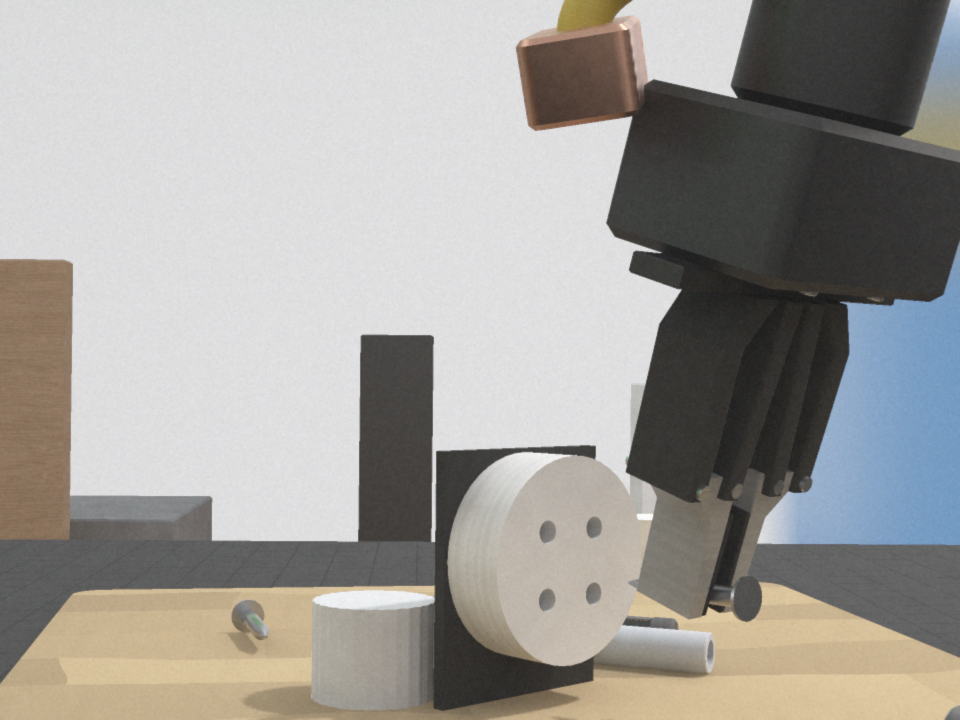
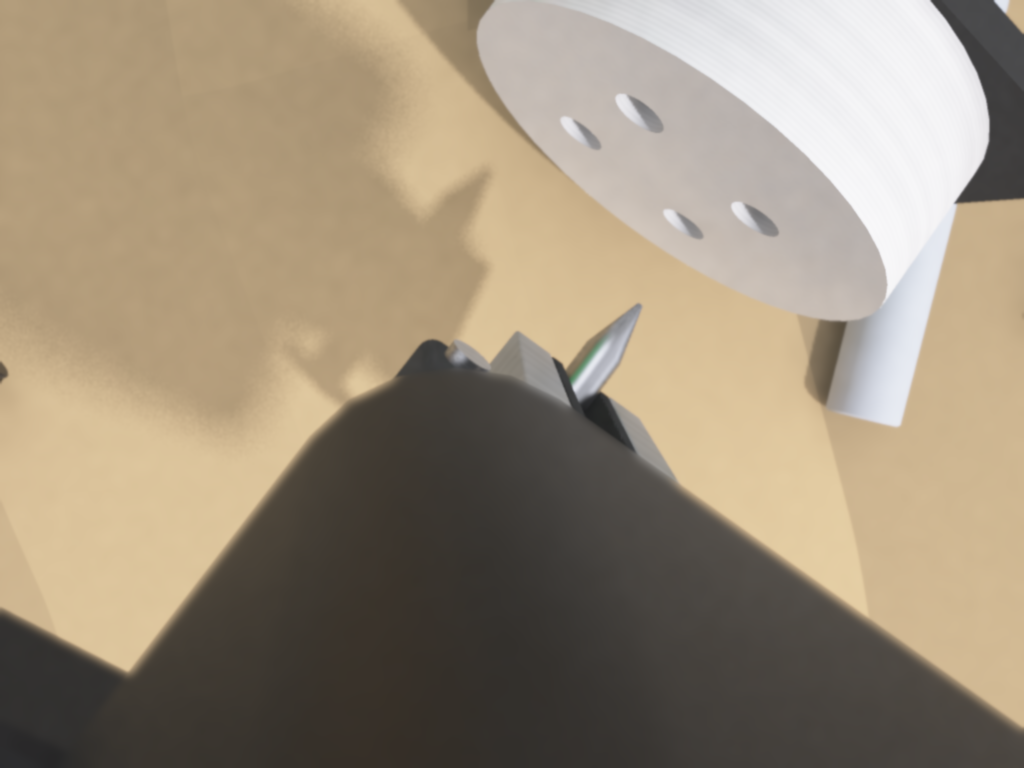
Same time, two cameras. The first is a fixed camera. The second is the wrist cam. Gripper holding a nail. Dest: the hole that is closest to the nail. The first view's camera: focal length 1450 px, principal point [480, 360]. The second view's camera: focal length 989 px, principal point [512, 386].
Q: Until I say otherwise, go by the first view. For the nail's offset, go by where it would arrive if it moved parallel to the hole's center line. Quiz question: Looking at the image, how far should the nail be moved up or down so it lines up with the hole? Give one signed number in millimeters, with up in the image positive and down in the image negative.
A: -5 mm
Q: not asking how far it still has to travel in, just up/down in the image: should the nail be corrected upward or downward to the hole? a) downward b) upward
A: a
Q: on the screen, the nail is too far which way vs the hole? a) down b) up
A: b
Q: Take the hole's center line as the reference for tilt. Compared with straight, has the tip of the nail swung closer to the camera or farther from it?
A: farther
